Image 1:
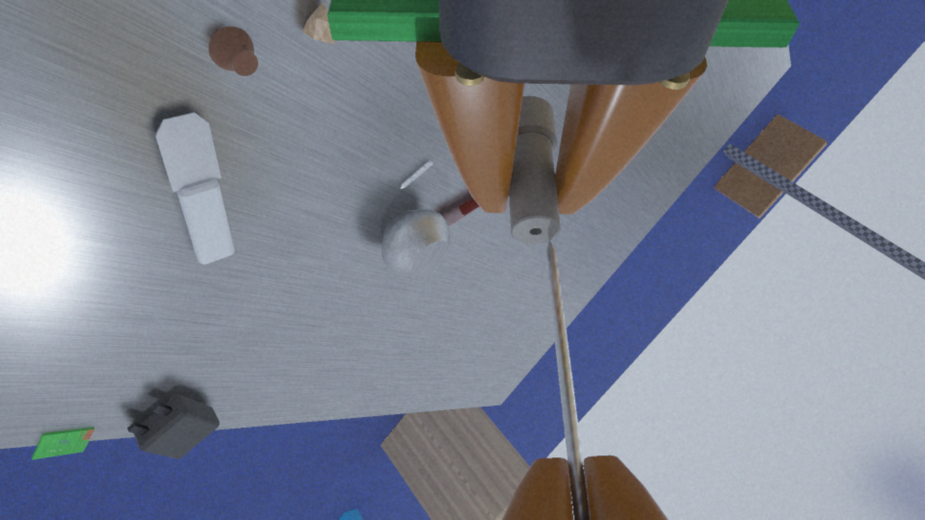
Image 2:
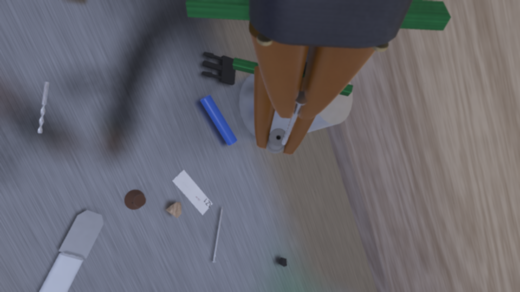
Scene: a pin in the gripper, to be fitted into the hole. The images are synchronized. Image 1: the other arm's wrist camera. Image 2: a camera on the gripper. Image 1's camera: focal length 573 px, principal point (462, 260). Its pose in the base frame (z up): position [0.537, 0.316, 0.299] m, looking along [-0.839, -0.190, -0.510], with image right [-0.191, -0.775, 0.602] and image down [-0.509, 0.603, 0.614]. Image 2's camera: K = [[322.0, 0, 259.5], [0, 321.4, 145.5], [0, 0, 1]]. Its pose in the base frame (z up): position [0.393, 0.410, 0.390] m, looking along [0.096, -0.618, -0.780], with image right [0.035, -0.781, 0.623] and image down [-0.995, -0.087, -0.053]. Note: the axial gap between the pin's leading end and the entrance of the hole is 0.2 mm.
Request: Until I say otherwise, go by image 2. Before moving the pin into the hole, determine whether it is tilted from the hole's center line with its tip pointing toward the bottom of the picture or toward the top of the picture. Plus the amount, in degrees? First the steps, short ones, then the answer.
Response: Tip at (283, 144)
50 mm back along its center line: (293, 118)
If it were straight, that would be at (291, 134)
The difference has a component of 16.6 px toward the top of the picture
At about 1.98 px/mm, that's 16.6 / 1.98 = 8.4 mm
Its back end leans asin(8.4 / 50) = 10° that way, so its tip points toward the bottom of the picture
=> Down, 10 degrees
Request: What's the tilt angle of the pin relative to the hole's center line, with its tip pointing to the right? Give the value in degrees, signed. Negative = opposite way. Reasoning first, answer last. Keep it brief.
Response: Tip at (283, 144)
50 mm back along its center line: (293, 118)
If it were straight, that would be at (291, 134)
The difference has a component of 2.5 px to the right
At about 2.01 px/mm, that's 2.5 / 2.01 = 1.2 mm
Its back end leans asin(1.2 / 50) = 1° that way, so its tip points to the left
=> -1
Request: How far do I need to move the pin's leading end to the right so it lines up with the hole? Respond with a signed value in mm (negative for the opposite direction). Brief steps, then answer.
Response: Tip at (283, 144), hole at (278, 137)
Gap along the axis ≈ 0.2 mm
Pushed straight in, it lands at (283, 144)
Its miss has a component of 4.5 px to the right
Scale that way ≈ 1.53 px/mm
Offset = 4.5 / 1.53 = 2.9 mm
=> -2.9
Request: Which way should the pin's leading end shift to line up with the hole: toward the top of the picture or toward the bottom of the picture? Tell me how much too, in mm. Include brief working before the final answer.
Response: Tip at (283, 144), hole at (278, 137)
Gap along the axis ≈ 0.2 mm
Pushed straight in, it lands at (283, 144)
Its miss has a component of 7.2 px toward the bottom of the picture
Scale that way ≈ 1.52 px/mm
Offset = 7.2 / 1.52 = 4.7 mm
=> Up, 4.7 mm
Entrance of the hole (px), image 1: (535, 231)
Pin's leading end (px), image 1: (549, 240)
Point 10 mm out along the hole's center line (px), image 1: (538, 266)
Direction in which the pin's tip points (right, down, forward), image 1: [0.01, -0.75, 0.66]
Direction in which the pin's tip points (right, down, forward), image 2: [-0.04, 0.26, 0.96]
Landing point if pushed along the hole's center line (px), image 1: (549, 240)
